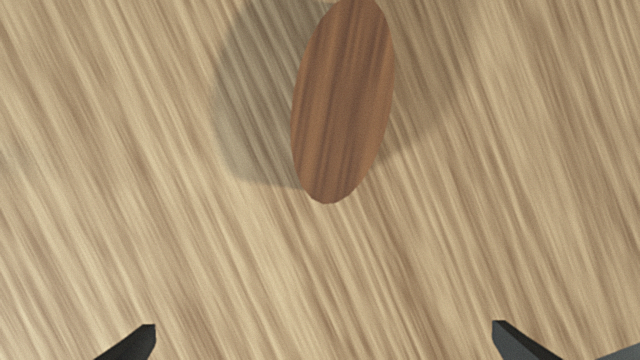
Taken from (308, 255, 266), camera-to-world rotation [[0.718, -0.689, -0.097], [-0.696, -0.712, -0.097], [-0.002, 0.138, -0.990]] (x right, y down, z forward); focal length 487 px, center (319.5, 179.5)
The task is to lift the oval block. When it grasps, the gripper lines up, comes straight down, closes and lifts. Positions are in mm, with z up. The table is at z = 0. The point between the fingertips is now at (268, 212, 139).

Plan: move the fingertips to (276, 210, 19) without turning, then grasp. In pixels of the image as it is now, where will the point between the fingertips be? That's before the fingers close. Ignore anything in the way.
(336, 219)

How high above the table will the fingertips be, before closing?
19 mm

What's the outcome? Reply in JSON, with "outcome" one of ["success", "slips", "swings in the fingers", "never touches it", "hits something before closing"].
{"outcome": "never touches it"}

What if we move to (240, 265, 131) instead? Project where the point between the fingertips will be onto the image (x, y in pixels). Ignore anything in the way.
(125, 254)

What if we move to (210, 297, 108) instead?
(20, 230)

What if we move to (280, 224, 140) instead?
(324, 271)

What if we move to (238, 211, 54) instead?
(278, 292)

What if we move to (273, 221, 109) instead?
(316, 260)
